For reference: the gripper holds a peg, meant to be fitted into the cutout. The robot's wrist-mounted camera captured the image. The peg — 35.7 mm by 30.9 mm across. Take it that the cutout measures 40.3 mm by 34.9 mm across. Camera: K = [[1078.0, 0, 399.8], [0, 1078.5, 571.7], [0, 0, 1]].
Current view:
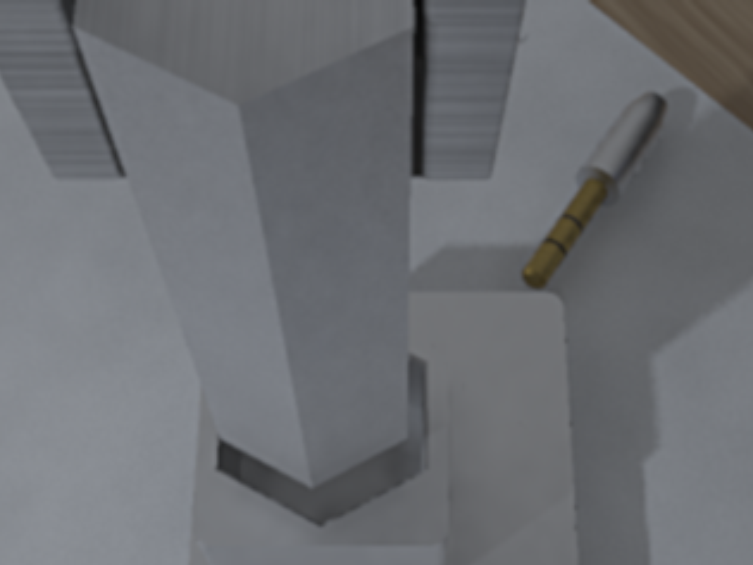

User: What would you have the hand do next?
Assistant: It's lined up and straight, so push it straight in.
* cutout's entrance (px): (323, 415)
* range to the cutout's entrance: 19.0 cm
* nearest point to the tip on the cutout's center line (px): (321, 396)
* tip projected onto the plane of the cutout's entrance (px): (317, 409)
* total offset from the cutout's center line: 1.5 mm
